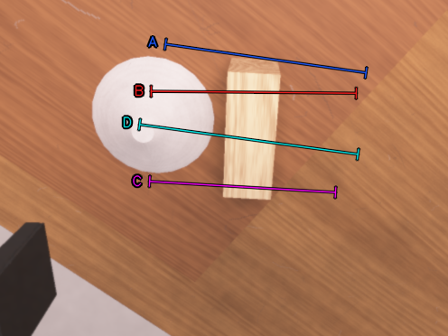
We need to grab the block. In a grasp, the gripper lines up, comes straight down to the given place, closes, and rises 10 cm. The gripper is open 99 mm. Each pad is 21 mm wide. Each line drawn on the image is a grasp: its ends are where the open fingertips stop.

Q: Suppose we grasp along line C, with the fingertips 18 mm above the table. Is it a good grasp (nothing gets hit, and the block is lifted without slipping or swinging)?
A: Yes.
